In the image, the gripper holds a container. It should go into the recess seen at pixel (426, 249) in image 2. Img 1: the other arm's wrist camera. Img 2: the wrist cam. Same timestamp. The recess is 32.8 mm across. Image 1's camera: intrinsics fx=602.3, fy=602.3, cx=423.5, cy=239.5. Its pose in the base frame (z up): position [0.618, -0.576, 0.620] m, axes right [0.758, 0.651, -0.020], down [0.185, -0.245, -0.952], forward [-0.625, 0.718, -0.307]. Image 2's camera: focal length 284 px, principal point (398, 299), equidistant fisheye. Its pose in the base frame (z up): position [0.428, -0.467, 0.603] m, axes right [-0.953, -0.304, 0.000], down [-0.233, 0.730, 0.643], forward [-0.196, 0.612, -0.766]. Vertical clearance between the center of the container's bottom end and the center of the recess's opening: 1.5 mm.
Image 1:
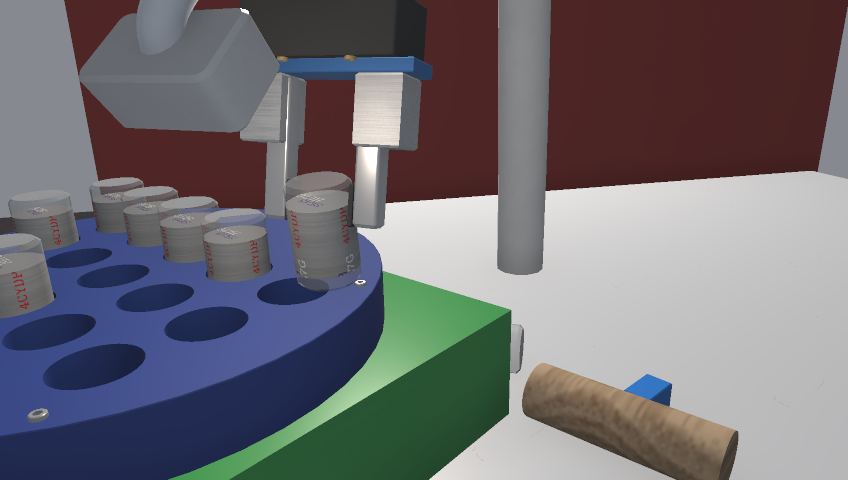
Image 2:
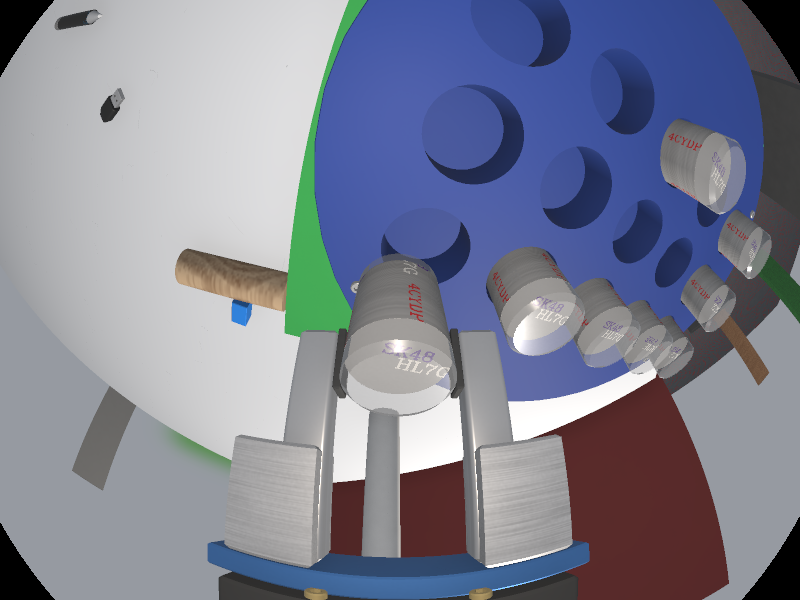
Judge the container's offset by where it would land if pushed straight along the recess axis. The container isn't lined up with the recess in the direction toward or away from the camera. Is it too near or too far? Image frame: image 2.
Too far
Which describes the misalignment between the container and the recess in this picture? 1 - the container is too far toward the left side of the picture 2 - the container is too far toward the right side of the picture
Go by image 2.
1
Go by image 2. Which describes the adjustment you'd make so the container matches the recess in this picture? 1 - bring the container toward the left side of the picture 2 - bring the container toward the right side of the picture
2
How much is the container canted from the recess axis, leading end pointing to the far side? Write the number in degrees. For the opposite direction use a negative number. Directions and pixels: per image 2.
5.7
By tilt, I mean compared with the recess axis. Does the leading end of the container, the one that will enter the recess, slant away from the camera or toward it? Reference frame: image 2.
away
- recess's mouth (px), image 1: (293, 290)
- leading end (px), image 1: (330, 278)
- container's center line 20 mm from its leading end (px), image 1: (324, 239)
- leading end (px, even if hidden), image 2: (398, 287)
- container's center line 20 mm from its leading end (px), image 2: (398, 319)
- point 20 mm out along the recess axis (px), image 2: (431, 282)
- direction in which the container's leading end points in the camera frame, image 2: [0.00, -0.56, 0.83]
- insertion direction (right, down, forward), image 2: [0.00, -0.64, 0.77]
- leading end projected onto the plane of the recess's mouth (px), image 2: (398, 285)
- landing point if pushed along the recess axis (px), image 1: (330, 281)
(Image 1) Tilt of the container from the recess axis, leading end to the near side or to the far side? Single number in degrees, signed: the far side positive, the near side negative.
4.7
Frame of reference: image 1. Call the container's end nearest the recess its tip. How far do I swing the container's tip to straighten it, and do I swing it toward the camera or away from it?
4.7°, toward the camera
